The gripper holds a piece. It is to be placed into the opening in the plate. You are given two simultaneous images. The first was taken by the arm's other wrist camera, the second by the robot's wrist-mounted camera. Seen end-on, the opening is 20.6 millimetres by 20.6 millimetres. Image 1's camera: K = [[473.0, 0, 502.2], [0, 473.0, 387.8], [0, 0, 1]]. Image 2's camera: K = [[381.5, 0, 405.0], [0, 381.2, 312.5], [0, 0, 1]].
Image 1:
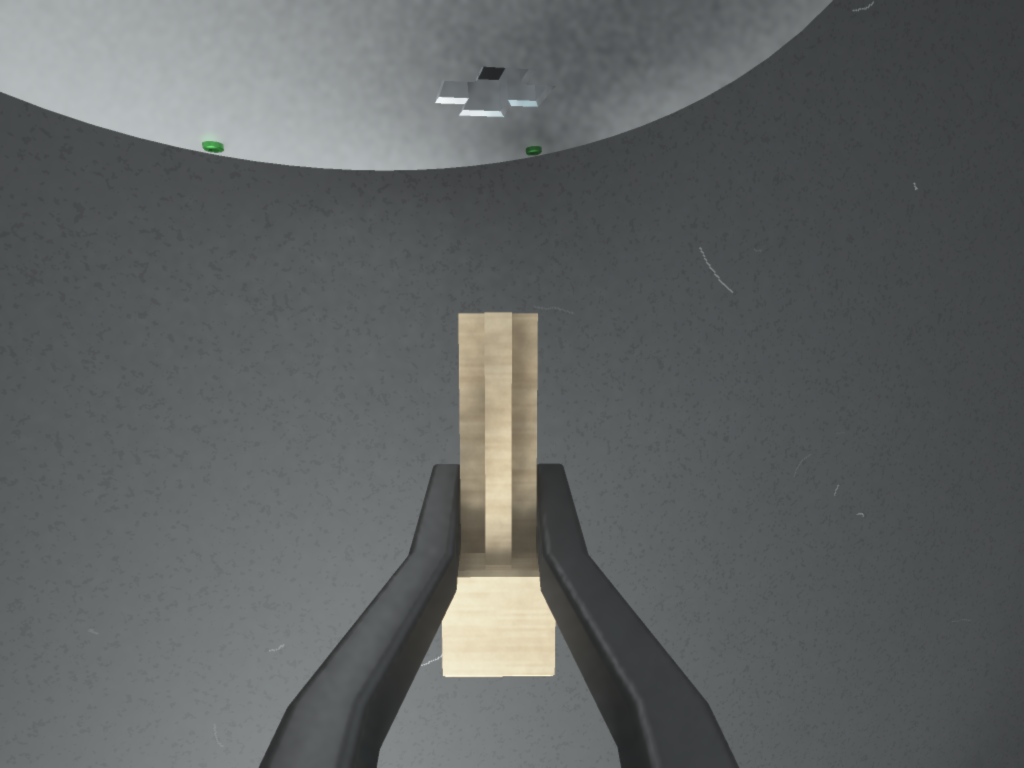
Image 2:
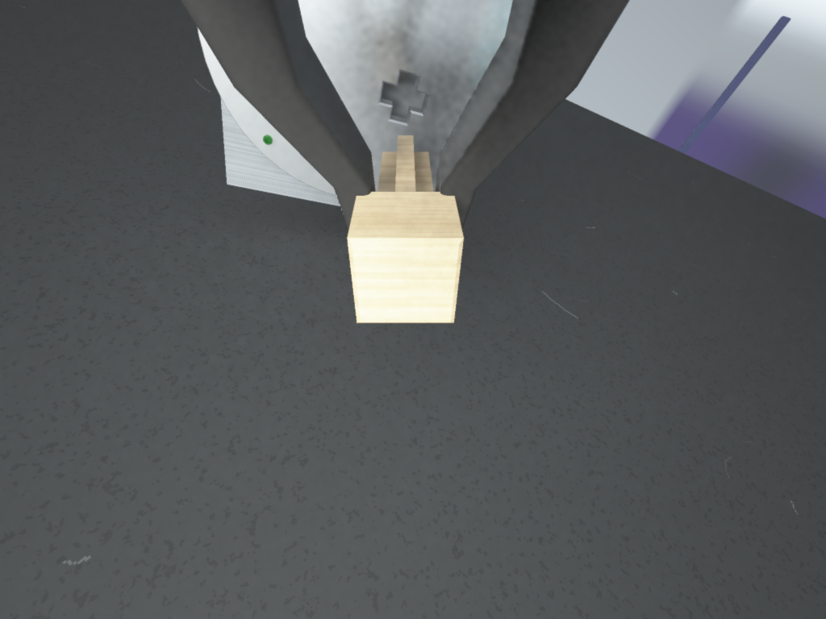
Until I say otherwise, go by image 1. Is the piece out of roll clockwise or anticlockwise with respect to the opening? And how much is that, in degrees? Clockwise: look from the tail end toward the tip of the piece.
Anticlockwise, 14.7 degrees
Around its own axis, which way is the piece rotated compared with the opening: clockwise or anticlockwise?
Anticlockwise
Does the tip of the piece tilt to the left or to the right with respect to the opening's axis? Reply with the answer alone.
Right
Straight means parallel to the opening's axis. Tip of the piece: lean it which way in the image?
Left
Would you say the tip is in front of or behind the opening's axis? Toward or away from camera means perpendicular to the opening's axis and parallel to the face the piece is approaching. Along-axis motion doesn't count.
Behind
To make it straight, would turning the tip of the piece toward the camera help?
Yes
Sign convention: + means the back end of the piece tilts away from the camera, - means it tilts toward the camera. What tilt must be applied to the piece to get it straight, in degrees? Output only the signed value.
+4.6
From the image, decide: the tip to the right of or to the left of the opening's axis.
Left
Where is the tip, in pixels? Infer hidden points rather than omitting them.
(498, 314)
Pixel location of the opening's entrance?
(493, 94)
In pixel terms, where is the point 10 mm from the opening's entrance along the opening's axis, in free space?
(497, 148)
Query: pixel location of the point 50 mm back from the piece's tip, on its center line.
(498, 519)
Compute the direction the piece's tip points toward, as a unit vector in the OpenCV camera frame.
[0.00, -0.99, -0.11]
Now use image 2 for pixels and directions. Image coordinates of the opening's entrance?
(403, 98)
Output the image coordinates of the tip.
(405, 159)
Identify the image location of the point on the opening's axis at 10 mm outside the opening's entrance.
(405, 106)
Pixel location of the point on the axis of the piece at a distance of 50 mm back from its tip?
(405, 220)
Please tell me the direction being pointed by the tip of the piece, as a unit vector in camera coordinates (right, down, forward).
[0.00, -0.67, 0.74]
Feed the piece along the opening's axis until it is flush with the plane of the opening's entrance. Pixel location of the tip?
(399, 118)
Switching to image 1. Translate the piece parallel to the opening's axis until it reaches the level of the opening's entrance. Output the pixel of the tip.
(484, 112)
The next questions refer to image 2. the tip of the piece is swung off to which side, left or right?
right
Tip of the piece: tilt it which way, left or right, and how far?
3.0° to the left
